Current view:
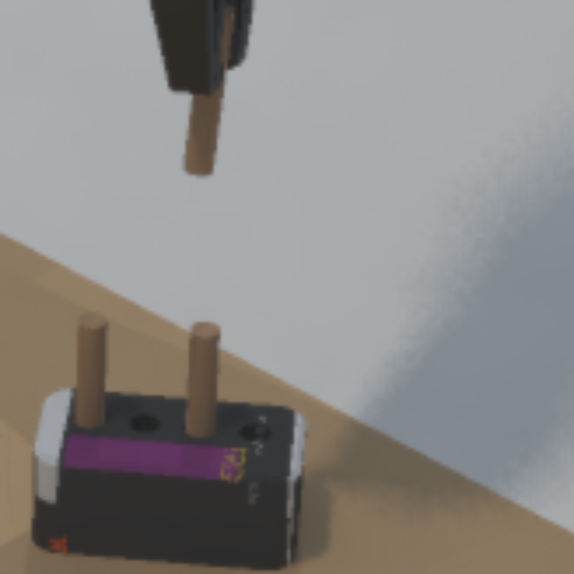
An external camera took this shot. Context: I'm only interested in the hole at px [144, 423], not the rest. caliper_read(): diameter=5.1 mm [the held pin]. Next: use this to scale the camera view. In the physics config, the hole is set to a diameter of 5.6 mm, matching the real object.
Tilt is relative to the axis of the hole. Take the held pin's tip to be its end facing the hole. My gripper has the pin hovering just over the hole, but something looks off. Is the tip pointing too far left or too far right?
Too far left.

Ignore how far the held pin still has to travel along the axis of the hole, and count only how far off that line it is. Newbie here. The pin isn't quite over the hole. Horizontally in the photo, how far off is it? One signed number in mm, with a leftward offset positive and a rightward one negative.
-7 mm

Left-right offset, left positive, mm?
-7 mm

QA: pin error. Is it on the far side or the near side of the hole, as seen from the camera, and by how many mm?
Near side, 3 mm

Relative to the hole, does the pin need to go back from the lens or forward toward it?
Back from the lens, 3 mm.
